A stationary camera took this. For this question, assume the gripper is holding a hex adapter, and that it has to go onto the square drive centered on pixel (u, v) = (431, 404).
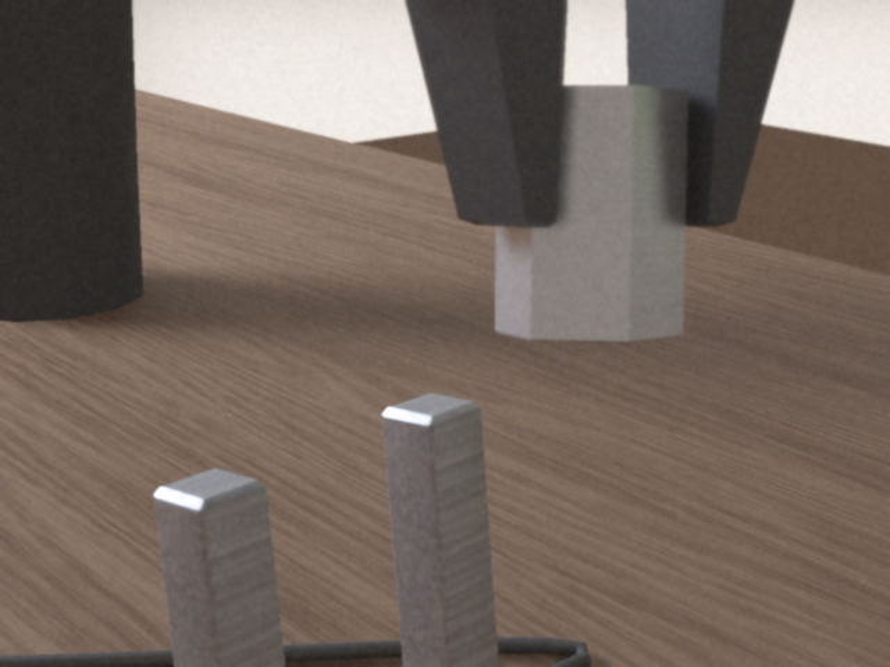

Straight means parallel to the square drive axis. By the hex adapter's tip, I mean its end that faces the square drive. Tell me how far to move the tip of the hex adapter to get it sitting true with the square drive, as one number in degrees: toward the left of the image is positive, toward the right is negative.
-4°
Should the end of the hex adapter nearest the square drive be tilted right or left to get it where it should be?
right
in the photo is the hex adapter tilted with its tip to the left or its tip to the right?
left
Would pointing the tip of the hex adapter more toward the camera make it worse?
Yes
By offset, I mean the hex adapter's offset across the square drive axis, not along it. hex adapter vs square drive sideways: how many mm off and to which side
19.7 mm, right
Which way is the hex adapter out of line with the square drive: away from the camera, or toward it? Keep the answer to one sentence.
It is out of line toward the camera.
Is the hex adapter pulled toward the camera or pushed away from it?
pulled
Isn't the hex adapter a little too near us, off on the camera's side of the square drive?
Yes
